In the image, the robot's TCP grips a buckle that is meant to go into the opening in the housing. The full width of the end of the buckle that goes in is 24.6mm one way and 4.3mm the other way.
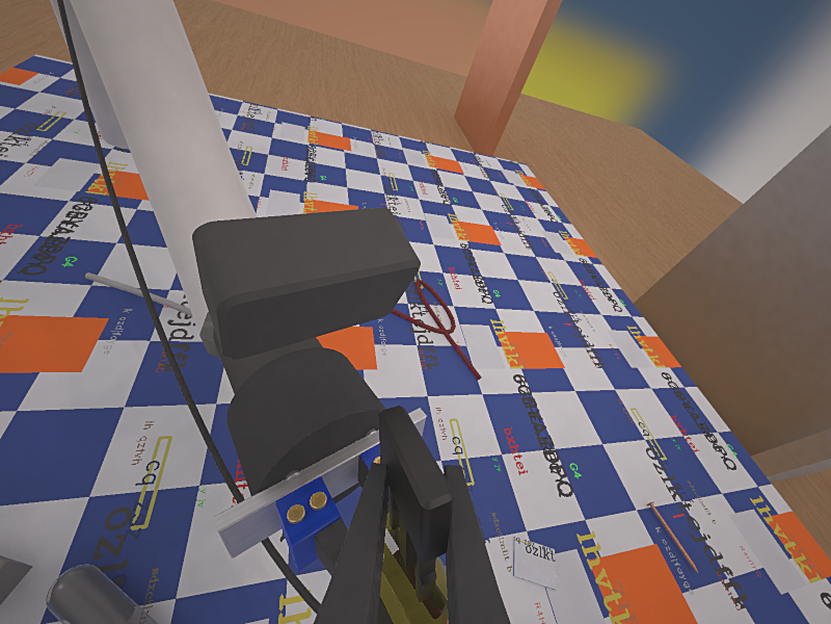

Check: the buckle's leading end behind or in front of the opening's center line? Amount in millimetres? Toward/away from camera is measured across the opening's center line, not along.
behind, 1.6 mm

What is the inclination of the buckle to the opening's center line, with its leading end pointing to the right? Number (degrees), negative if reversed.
-0.2

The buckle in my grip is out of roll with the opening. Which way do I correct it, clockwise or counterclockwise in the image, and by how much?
Counterclockwise, by 12.8°.

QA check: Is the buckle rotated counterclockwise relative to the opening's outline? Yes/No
No

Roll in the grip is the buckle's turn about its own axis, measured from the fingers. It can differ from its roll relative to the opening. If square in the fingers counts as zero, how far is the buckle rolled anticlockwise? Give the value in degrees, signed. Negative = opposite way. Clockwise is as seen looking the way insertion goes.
25.4
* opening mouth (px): x=413, y=568
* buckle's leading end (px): x=409, y=556
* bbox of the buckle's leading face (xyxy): [389, 517, 433, 603]
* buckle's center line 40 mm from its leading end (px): x=411, y=459
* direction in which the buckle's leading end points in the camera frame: [-0.02, 0.89, 0.46]
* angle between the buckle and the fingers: 90.2°
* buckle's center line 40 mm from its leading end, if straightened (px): x=410, y=460
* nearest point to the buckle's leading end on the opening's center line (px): x=413, y=562
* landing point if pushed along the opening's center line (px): x=409, y=561
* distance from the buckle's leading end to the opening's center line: 1.9 mm
